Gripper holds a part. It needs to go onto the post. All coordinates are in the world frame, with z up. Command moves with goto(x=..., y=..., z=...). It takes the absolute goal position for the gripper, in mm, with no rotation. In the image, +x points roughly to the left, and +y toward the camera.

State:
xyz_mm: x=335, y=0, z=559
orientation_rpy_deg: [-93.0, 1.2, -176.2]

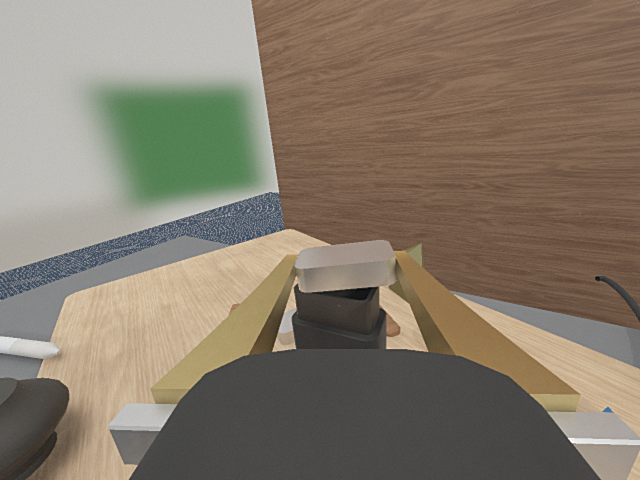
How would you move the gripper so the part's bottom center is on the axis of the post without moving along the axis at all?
goto(x=341, y=-2, z=559)
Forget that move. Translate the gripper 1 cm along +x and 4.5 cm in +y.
goto(x=345, y=45, z=559)
